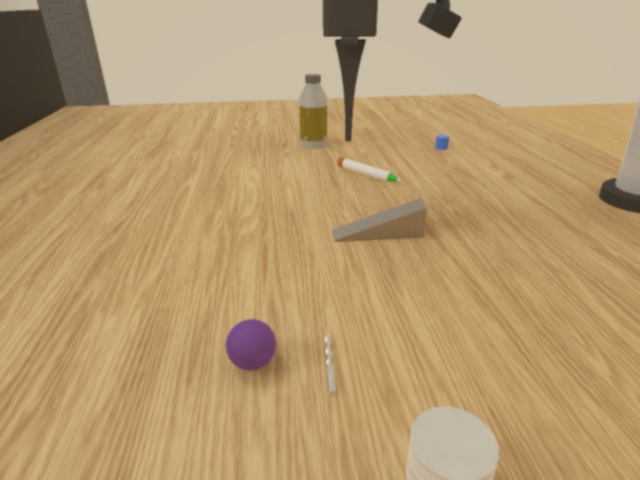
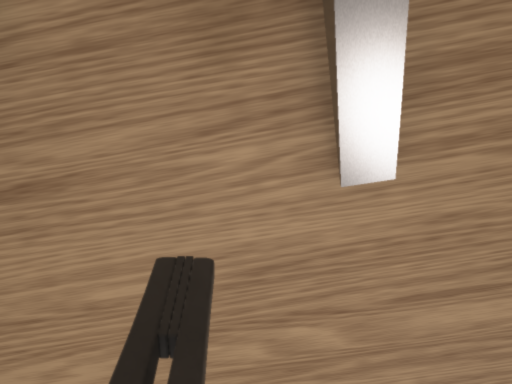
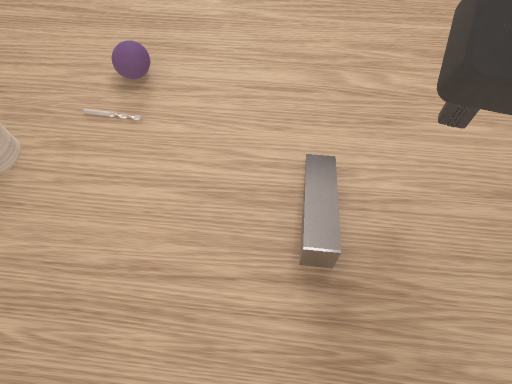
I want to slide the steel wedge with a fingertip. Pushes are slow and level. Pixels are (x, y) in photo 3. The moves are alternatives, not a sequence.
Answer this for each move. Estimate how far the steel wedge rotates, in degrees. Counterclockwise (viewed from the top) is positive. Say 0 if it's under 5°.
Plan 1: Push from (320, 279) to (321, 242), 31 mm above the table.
0
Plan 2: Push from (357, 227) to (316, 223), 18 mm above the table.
-22
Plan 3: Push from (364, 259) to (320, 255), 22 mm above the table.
-21
